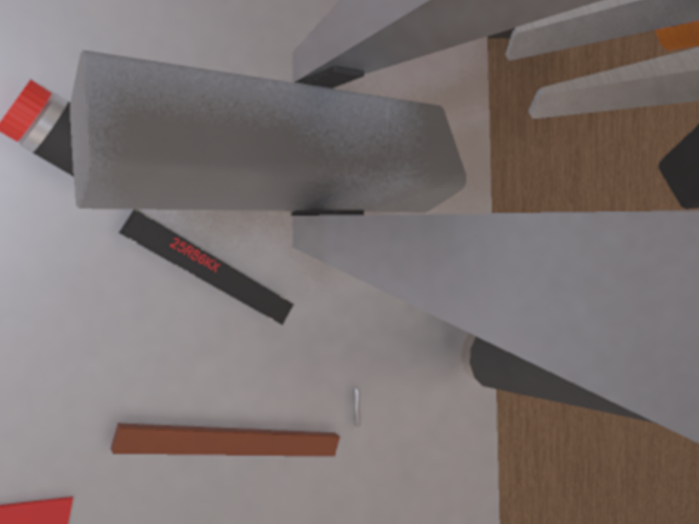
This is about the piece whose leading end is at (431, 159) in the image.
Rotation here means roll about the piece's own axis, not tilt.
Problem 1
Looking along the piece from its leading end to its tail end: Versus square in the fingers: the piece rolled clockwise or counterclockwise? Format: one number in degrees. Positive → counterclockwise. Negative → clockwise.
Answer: -24

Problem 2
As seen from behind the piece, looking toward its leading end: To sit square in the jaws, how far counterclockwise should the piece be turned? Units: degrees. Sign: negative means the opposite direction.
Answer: -24

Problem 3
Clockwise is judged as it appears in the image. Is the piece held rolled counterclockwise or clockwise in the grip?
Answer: Counterclockwise
